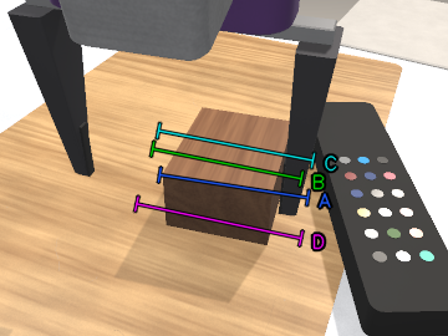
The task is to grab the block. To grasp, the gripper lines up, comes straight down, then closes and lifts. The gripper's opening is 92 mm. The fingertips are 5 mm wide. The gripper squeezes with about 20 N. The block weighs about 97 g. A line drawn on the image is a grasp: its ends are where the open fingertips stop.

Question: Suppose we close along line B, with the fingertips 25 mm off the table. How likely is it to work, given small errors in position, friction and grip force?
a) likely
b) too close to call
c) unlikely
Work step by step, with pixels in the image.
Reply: Open fingertips: (152, 148) and (301, 178)
Way in: clear.
The fingers overlap it by 13 mm from their tips.
Width at the pads: 59 mm
Once gripped, the pads press on it head-on.
Weight: about 97 g
Center of mass: (232, 171), 2 mm horizontally from the middle of where it's gripped
The pads can hold that.
Answer: a
